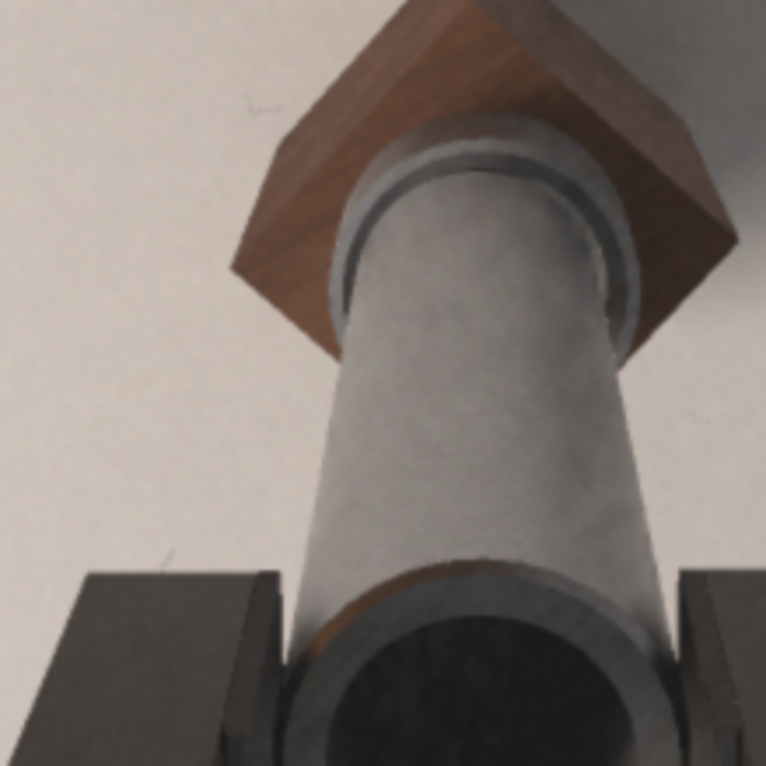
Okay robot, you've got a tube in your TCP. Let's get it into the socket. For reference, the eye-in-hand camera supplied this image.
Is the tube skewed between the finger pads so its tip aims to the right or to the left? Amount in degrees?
0°
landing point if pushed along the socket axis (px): (476, 281)
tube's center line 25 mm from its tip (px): (477, 348)
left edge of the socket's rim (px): (362, 291)
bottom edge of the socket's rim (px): (483, 411)
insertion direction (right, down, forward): [0.03, -0.21, 0.98]
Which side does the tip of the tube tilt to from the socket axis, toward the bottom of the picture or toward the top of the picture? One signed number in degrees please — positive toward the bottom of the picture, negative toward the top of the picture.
0
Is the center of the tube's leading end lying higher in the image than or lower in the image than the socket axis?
higher
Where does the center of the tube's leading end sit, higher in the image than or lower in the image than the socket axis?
higher
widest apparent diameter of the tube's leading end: 241 px
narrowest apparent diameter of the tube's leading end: 234 px
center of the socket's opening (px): (484, 292)
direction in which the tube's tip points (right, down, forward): [0.03, -0.21, 0.98]
